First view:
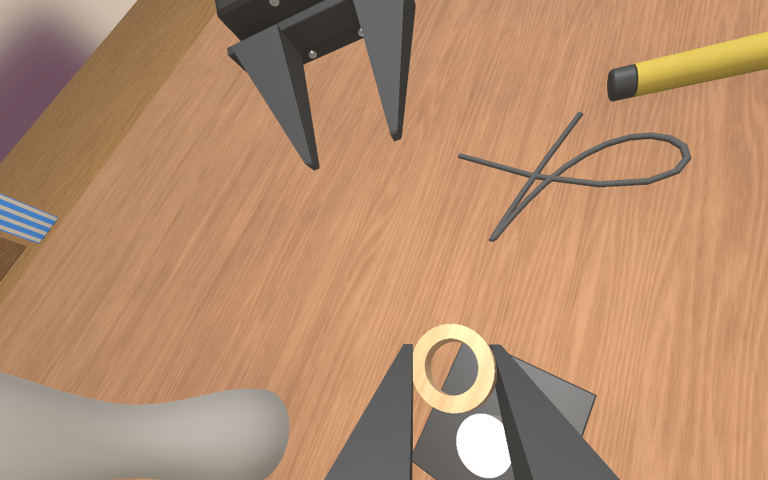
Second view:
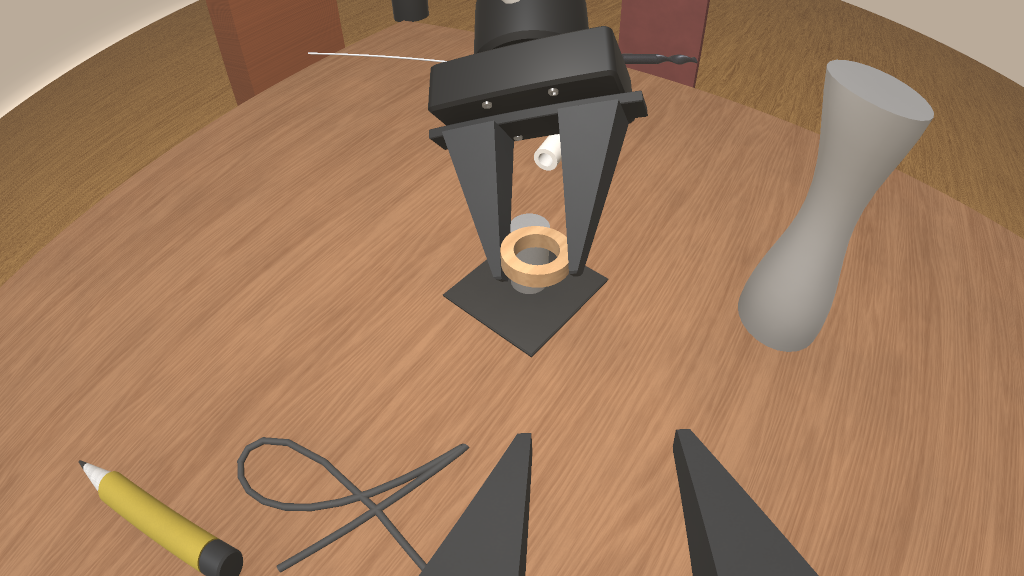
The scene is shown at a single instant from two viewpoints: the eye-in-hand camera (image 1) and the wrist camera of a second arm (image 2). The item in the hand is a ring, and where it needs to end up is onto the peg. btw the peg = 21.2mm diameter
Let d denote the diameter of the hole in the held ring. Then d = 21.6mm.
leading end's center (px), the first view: [455, 368]
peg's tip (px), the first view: [483, 444]
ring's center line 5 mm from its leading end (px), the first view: [452, 367]
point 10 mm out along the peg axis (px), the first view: [479, 446]
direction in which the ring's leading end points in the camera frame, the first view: [0.40, 0.39, 0.83]
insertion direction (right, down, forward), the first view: [0.39, 0.42, 0.82]
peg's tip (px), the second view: [529, 226]
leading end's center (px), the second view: [536, 262]
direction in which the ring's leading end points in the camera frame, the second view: [0.01, 0.69, 0.73]
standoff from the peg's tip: 0.24 cm
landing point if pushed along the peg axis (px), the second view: [536, 265]
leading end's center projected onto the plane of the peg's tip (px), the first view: [456, 368]
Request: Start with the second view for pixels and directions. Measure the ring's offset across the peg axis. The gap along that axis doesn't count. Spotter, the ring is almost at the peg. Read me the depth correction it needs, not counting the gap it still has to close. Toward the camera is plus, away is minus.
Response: -28.5 mm
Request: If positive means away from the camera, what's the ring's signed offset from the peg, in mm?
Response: -28.5 mm
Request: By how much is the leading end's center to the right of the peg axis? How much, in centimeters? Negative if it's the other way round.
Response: 0.36
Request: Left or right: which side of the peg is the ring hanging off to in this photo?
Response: right
